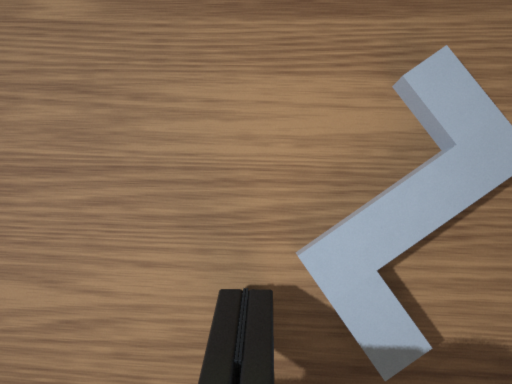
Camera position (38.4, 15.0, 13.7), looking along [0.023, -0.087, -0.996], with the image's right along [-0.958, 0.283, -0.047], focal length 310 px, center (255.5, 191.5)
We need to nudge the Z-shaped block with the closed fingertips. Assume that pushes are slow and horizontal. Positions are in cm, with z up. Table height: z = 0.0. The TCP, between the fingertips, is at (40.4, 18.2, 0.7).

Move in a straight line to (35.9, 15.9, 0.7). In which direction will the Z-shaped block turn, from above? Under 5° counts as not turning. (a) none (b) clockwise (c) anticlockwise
b
